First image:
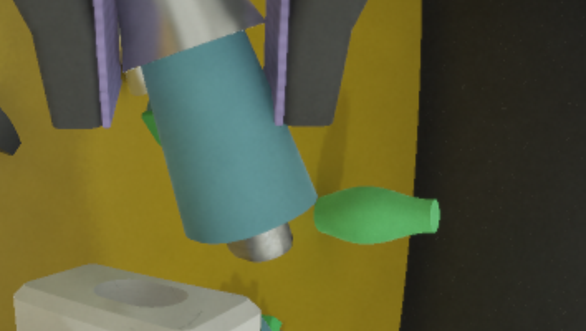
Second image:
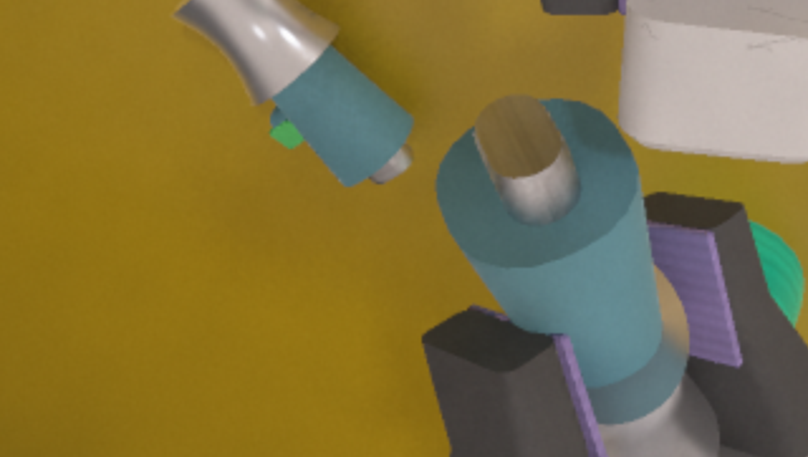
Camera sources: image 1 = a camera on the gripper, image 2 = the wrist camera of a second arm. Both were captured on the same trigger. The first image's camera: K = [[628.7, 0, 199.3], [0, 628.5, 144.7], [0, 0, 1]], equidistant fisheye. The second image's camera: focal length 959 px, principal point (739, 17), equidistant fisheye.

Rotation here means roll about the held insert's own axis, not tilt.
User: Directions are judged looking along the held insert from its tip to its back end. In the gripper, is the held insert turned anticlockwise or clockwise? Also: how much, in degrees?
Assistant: 26 deg clockwise

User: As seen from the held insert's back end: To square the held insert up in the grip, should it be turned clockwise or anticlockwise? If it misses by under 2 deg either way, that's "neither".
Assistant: clockwise

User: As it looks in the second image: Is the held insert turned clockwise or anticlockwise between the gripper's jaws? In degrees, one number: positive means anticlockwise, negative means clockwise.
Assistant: -26

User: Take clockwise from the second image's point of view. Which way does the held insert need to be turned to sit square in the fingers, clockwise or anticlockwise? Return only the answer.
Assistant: anticlockwise
